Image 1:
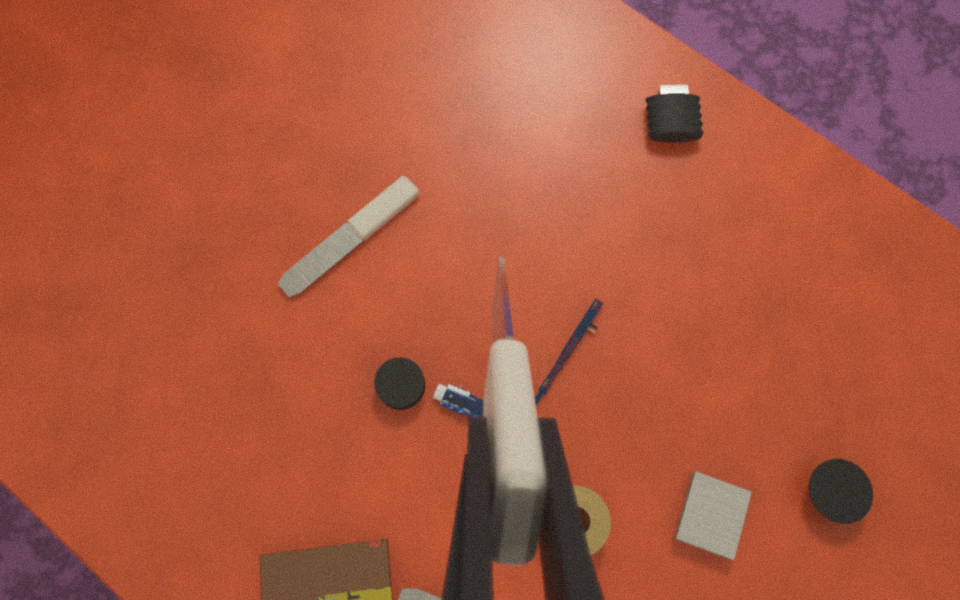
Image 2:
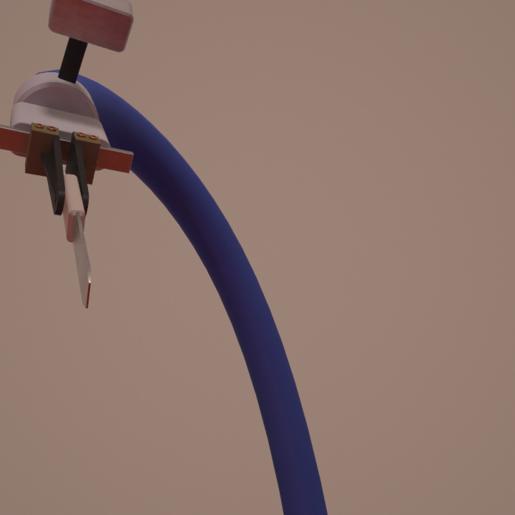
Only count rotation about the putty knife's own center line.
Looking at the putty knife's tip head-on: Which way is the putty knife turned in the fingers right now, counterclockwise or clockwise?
Counterclockwise

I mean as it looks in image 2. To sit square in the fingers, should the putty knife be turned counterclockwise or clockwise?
Clockwise

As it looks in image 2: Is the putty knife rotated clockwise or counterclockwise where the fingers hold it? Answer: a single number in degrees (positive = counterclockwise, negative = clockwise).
+5.4

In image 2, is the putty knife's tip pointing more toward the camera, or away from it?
Toward

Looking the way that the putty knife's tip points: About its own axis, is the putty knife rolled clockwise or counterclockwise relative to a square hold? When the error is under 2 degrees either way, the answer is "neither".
Clockwise
